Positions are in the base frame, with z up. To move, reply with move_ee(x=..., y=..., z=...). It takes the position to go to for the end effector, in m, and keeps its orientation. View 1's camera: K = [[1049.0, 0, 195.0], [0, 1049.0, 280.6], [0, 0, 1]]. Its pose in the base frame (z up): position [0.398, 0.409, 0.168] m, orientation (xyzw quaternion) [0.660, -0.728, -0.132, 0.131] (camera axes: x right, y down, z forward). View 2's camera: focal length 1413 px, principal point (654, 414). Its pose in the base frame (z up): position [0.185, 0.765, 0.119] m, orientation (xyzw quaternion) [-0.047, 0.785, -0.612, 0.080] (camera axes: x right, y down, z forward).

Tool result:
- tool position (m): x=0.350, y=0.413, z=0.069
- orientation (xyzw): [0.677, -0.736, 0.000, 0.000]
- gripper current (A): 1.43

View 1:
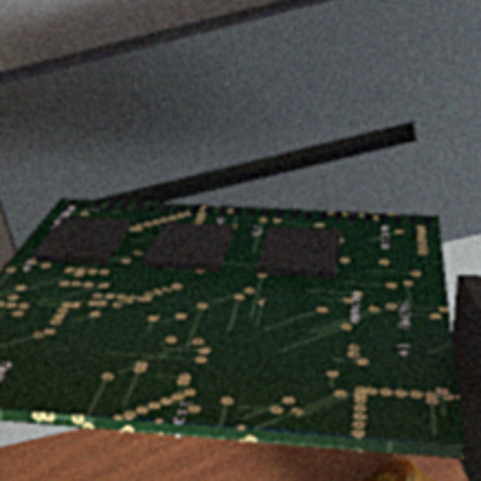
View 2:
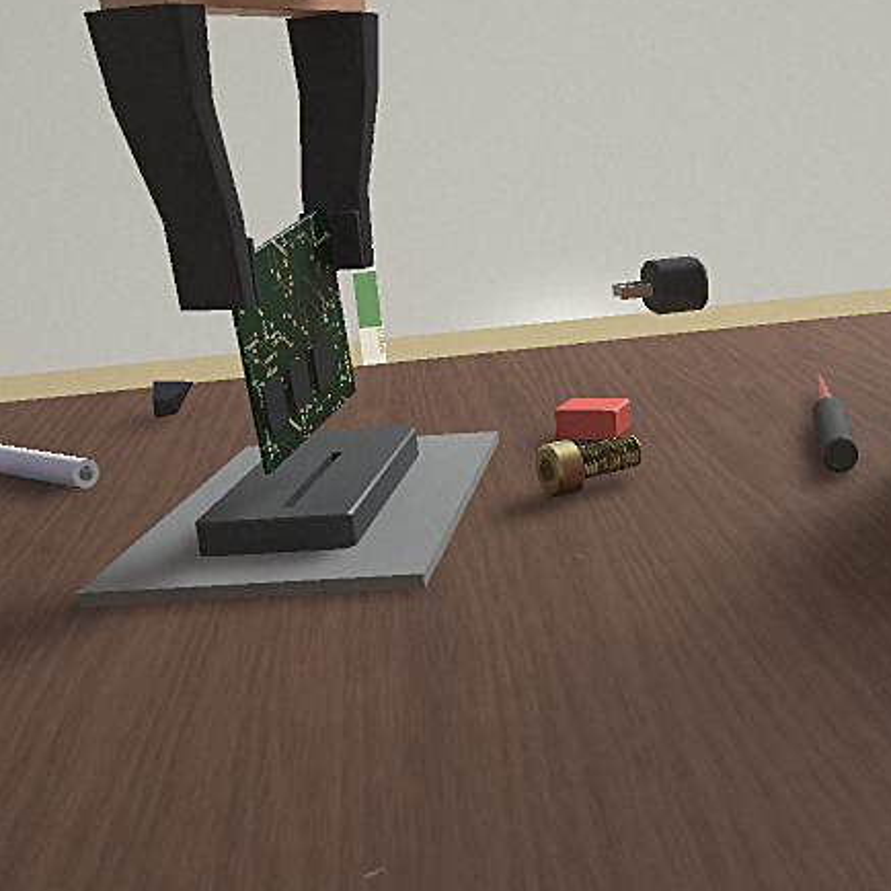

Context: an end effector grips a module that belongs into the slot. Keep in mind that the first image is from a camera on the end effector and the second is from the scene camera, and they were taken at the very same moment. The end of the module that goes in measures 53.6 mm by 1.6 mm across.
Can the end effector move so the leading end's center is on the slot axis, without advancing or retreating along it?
move_ee(x=0.352, y=0.413, z=0.069)
